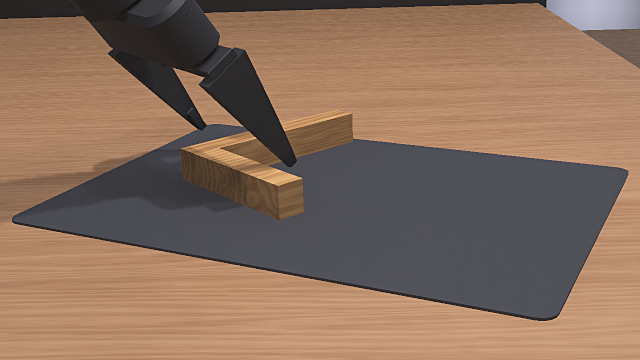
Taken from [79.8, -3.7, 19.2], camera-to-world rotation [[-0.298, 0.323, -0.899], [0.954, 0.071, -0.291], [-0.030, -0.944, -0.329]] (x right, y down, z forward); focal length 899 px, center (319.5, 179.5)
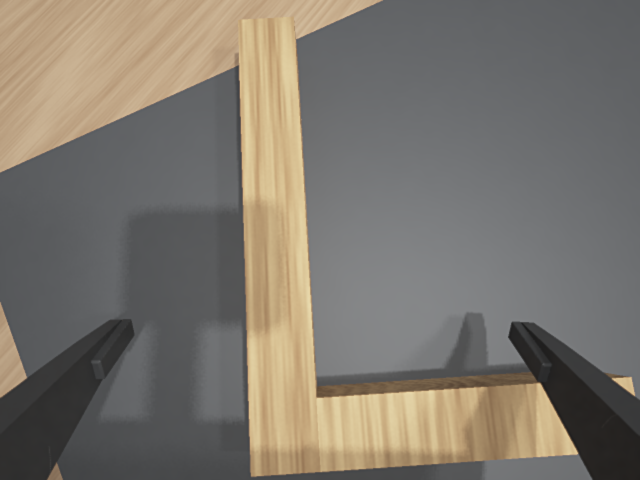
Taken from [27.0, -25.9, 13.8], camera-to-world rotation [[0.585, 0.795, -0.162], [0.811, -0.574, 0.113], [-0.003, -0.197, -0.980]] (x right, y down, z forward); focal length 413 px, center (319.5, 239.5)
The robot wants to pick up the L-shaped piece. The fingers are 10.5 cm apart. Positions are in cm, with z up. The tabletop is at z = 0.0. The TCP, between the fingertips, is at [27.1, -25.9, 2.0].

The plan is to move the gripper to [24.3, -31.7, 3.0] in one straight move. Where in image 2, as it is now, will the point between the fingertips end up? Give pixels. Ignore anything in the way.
[70, 370]

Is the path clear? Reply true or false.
true
